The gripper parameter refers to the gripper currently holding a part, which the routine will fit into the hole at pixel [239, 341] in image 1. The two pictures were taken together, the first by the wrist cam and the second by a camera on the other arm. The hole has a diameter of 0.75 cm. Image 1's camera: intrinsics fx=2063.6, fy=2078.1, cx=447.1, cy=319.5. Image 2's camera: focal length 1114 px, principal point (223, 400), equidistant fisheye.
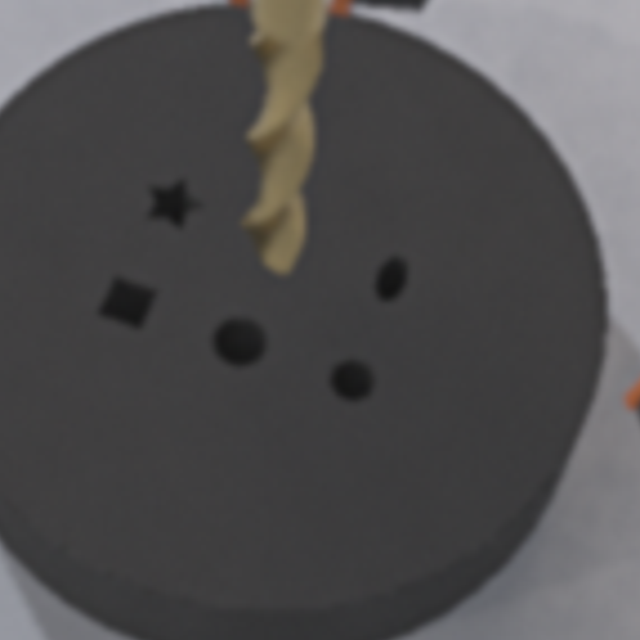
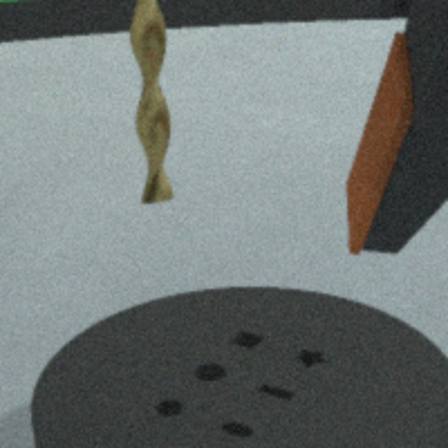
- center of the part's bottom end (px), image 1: (271, 249)
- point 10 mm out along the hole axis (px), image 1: (241, 307)
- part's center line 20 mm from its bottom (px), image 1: (278, 159)
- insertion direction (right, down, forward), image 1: [-0.11, 0.45, 0.89]
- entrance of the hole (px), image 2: (210, 372)
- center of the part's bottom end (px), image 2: (157, 199)
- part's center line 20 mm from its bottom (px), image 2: (151, 106)
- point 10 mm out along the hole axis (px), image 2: (208, 333)
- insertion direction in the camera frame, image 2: [0.03, 0.84, 0.55]
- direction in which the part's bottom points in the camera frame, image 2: [0.03, 0.84, 0.55]
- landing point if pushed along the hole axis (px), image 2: (168, 375)
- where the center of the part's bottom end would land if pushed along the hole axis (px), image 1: (259, 402)

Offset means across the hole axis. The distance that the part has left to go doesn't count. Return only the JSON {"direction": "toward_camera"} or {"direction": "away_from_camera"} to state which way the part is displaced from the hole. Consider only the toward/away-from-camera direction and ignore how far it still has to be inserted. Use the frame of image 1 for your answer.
{"direction": "toward_camera"}

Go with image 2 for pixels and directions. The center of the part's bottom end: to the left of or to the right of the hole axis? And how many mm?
9 mm left

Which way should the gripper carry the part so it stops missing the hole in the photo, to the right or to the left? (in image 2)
It should carry it to the right.
